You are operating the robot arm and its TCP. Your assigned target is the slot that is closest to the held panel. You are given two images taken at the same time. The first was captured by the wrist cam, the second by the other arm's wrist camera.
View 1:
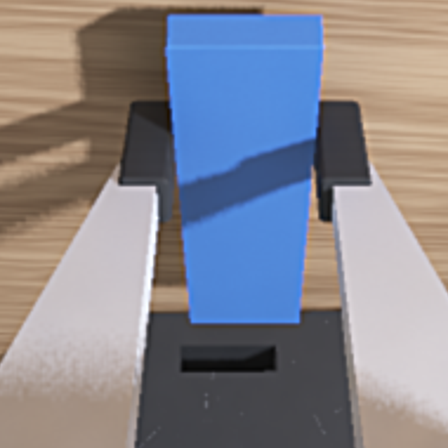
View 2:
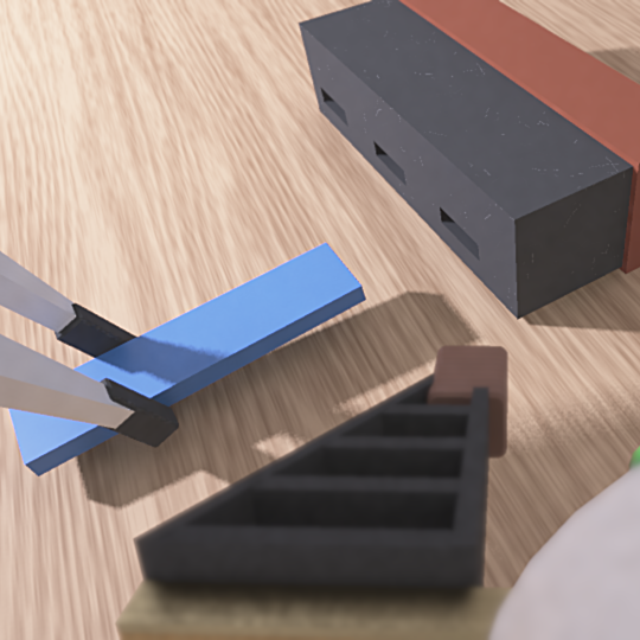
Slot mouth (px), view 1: x=228, y=358
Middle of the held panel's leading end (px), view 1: x=244, y=309
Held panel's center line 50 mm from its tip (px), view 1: x=244, y=172
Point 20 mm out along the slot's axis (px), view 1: x=230, y=325
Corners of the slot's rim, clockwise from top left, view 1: x=180, y=345, x=276, y=344, x=277, y=371, x=180, y=372
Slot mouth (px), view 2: x=459, y=233
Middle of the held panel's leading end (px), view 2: x=346, y=270
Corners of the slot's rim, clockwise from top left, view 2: x=439, y=206, x=478, y=244, x=479, y=261, x=441, y=222
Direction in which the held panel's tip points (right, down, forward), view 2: [0.82, -0.48, 0.31]
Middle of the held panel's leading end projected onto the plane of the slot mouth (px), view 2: x=454, y=223
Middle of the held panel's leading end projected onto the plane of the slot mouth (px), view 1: x=239, y=367

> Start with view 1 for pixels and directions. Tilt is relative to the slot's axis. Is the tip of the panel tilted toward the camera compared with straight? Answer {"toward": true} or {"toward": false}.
{"toward": true}

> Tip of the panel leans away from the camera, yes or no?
No

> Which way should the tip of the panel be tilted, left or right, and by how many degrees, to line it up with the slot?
Left, 2 degrees

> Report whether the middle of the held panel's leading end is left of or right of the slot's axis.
Right

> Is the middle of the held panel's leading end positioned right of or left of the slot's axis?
Right

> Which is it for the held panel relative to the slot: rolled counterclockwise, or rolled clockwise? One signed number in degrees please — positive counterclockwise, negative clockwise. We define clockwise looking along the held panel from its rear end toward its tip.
-1

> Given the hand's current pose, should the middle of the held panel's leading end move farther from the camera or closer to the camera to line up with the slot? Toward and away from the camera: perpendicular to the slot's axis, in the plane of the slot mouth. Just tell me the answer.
Farther

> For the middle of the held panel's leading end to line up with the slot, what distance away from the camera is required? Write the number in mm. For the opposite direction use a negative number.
1.8
